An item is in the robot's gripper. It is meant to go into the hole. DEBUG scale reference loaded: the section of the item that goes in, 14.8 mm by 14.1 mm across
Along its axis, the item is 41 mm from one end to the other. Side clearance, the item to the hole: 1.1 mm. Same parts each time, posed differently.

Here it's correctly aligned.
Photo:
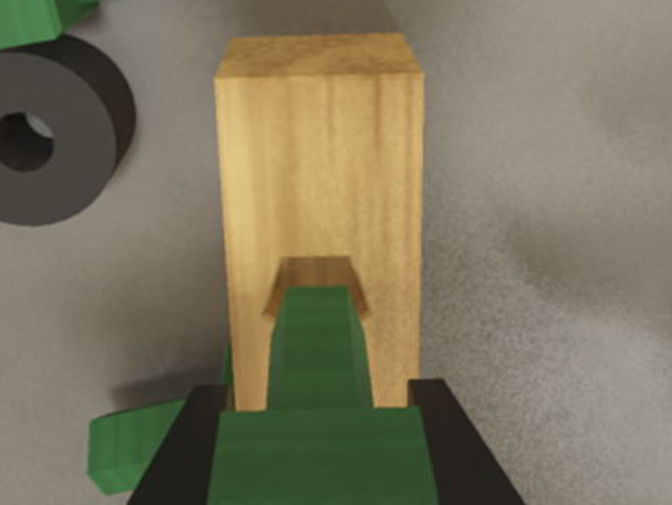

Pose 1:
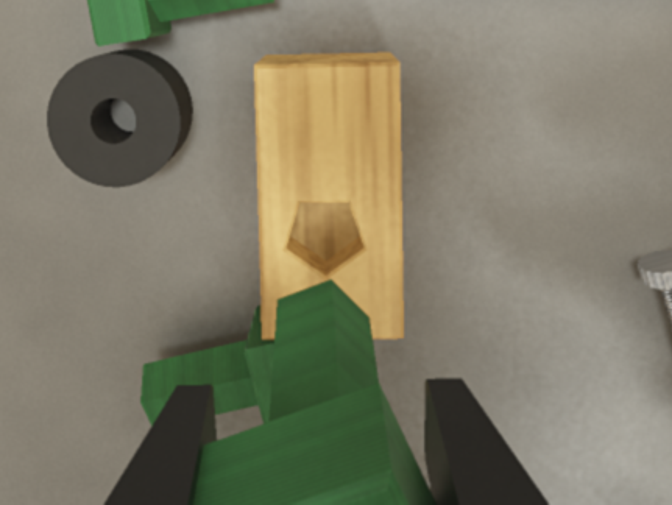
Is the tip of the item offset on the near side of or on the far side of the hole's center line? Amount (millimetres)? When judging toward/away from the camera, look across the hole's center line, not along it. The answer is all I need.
2.1 mm to the near side
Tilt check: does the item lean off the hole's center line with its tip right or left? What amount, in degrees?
3° left
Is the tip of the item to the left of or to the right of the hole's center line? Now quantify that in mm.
0.2 mm left
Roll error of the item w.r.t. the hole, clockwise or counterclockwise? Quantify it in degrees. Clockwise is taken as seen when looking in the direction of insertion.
22° counterclockwise
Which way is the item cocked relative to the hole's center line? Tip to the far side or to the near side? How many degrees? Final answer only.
11° to the near side

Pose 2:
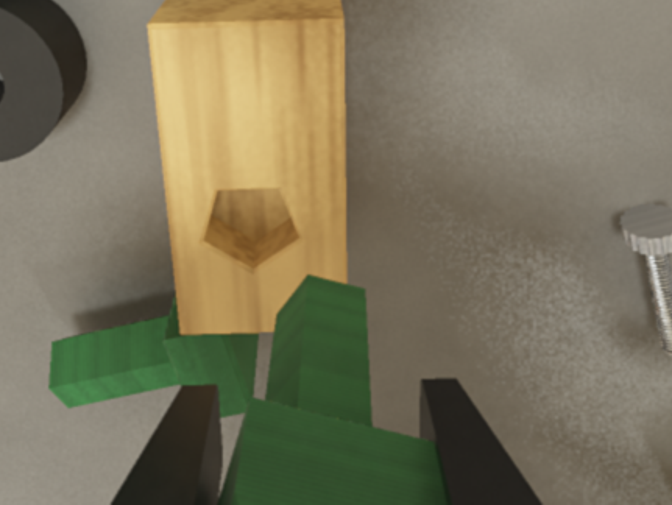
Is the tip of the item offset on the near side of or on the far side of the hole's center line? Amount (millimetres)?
3.5 mm to the far side
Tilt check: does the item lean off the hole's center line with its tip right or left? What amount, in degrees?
3° right
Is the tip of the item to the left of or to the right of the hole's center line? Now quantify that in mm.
13.1 mm right
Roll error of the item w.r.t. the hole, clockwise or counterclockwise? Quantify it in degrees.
16° clockwise
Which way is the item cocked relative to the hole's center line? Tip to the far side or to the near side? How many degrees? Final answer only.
0°

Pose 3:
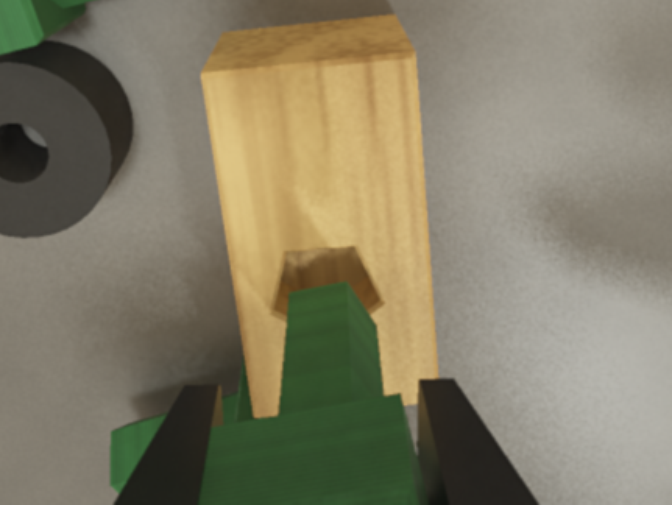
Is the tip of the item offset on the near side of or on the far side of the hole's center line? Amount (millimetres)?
3.0 mm to the far side
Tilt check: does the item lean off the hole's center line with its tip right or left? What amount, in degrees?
1° right
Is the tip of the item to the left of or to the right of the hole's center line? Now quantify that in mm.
0.2 mm right
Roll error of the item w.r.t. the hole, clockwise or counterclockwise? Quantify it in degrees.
8° counterclockwise
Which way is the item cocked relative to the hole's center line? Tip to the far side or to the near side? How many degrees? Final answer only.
0°

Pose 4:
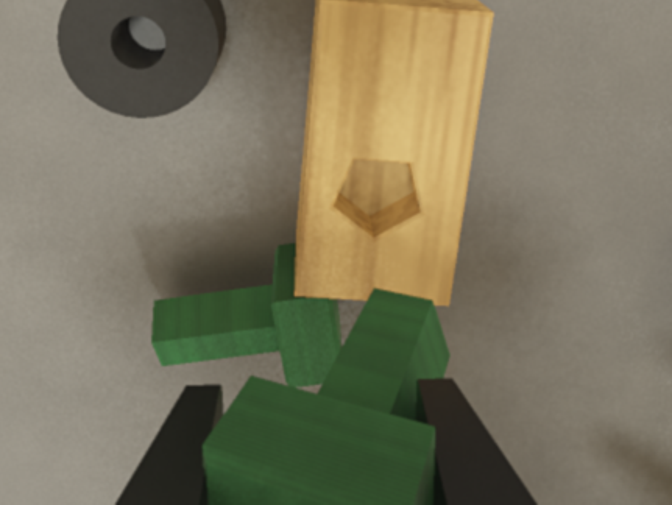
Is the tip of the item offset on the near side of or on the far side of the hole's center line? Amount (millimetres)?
6.7 mm to the far side
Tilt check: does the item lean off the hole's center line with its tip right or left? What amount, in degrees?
22° right
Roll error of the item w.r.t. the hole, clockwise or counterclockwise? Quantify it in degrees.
6° counterclockwise
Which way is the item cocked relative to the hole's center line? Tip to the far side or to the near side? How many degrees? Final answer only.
7° to the far side

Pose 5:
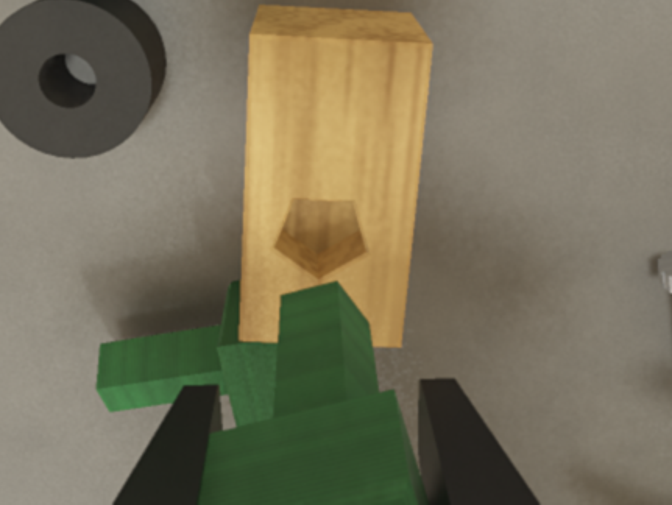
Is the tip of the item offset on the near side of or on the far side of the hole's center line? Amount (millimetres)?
2.0 mm to the far side
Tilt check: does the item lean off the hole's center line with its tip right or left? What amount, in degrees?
0°
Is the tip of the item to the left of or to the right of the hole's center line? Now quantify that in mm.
0.8 mm left
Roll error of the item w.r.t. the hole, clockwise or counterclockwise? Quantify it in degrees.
19° counterclockwise
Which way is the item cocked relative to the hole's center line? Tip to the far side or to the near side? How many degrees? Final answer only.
0°

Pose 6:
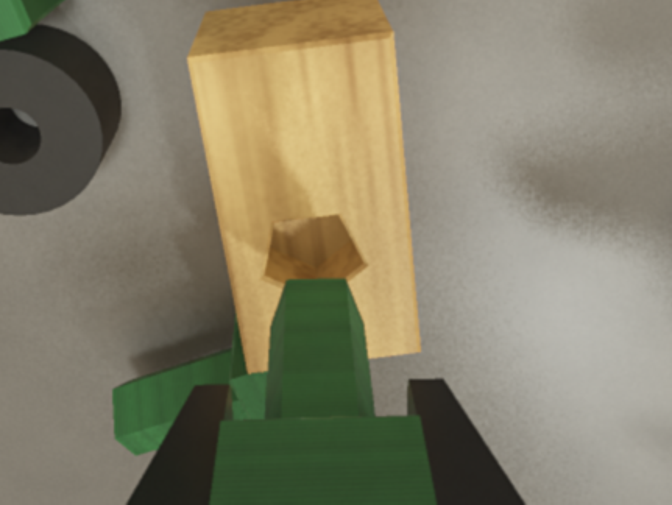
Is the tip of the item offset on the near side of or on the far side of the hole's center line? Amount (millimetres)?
2.3 mm to the far side
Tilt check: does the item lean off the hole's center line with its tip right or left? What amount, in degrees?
1° right
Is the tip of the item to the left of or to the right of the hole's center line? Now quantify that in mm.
0.2 mm right
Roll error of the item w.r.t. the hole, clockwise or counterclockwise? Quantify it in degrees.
6° clockwise
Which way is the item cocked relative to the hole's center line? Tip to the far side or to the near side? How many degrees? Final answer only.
0°

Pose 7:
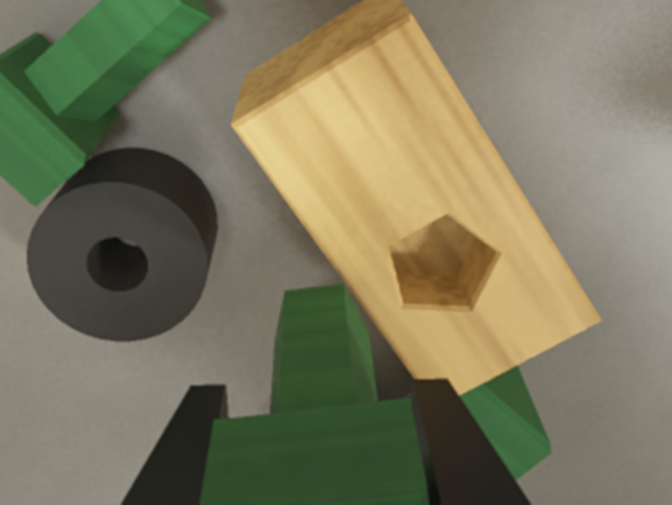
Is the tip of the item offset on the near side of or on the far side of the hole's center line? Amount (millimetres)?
3.4 mm to the far side
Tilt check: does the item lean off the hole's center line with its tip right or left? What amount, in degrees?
0°
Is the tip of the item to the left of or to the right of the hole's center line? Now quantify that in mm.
20.4 mm left
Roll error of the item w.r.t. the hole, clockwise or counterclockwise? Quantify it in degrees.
25° clockwise
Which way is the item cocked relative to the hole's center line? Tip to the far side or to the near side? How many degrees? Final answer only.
0°
